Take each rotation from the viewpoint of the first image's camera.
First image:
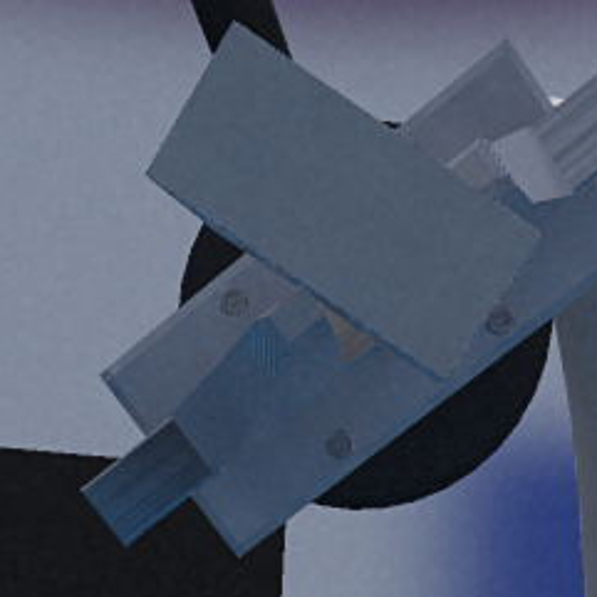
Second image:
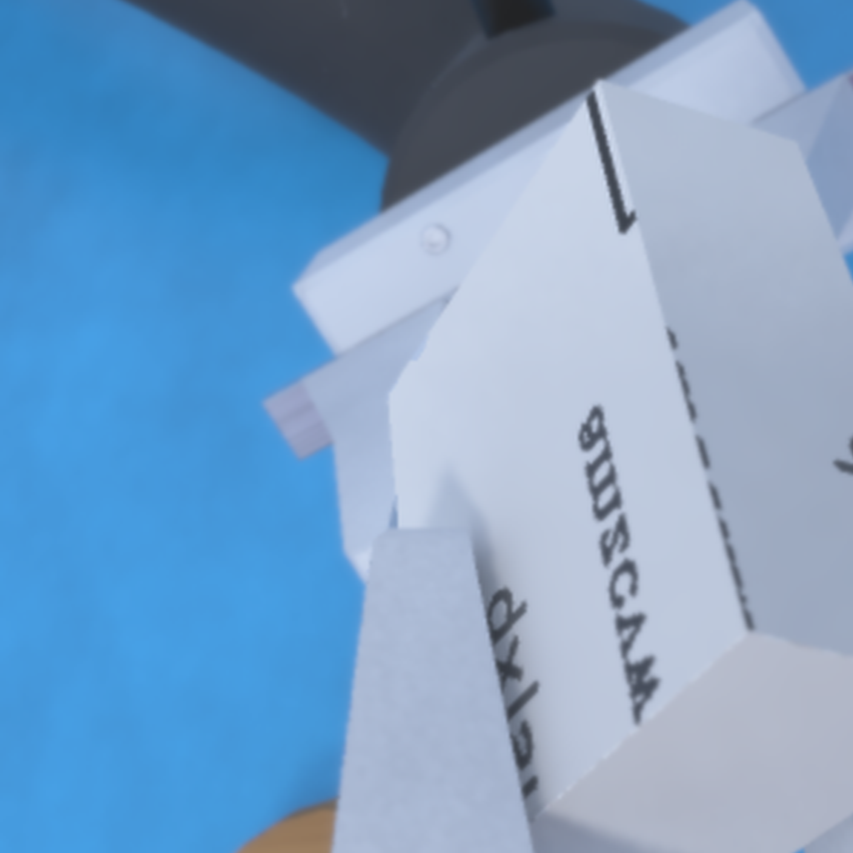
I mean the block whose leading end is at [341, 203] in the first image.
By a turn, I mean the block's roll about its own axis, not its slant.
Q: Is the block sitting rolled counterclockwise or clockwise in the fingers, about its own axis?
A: counterclockwise
